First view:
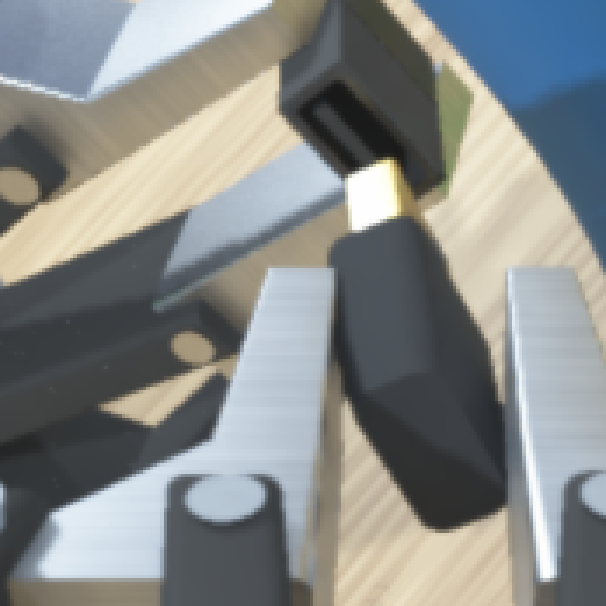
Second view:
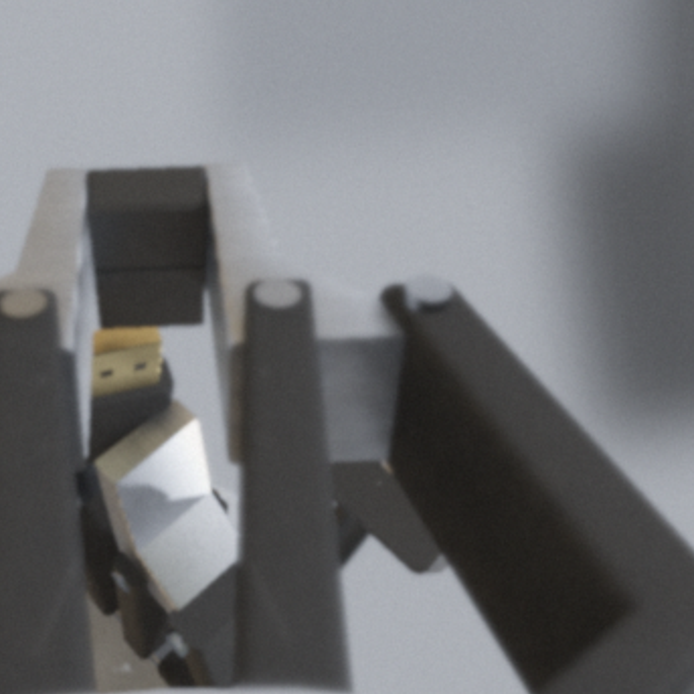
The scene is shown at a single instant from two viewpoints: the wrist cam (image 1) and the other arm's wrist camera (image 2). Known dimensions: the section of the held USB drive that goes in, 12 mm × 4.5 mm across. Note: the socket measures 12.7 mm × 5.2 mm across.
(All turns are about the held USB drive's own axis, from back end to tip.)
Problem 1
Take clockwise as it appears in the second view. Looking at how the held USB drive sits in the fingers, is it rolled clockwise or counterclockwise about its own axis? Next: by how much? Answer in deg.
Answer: clockwise, 24 degrees
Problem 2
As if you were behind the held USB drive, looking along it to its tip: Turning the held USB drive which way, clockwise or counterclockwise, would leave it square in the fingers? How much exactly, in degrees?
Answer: clockwise, 24 degrees
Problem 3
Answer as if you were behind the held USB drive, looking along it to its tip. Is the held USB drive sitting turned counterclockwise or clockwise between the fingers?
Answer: counterclockwise
